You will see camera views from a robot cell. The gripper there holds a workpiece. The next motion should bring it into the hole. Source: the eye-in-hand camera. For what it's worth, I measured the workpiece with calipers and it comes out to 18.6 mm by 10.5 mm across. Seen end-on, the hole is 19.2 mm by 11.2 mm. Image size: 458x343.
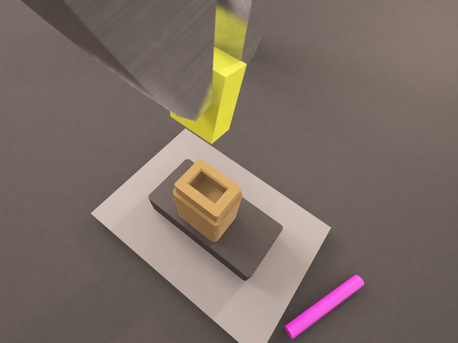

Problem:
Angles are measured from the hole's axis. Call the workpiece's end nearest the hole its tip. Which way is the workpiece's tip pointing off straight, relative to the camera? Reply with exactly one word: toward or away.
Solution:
toward
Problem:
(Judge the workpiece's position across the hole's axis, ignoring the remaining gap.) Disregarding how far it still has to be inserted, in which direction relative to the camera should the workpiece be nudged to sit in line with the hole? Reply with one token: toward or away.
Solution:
away
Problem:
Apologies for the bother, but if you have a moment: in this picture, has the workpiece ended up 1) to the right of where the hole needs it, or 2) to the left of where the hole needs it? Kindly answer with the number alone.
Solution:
2
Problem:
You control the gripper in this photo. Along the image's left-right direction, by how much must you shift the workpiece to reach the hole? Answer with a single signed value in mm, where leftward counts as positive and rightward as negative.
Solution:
-3 mm
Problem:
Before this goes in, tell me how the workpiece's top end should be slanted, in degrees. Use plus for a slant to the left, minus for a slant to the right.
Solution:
+7.5°
